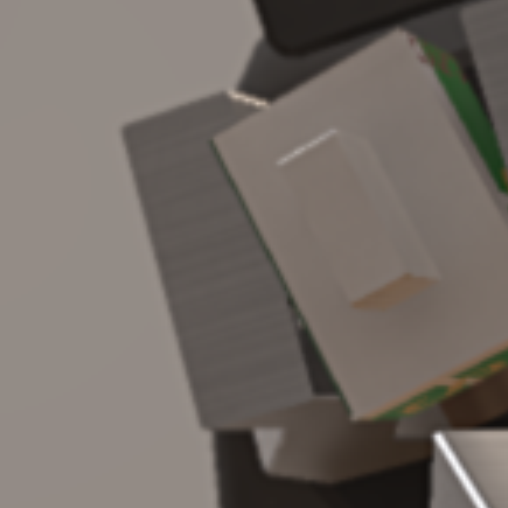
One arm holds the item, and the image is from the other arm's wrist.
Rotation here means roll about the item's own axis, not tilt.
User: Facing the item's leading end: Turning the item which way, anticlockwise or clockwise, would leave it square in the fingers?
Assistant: Clockwise

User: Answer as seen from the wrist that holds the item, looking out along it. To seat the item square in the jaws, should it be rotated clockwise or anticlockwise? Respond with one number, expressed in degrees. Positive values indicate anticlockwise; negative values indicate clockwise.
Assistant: 12

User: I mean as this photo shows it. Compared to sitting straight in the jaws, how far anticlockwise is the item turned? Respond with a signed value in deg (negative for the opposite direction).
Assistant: 12

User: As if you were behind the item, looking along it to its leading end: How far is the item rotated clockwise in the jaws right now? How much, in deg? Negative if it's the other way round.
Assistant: 12
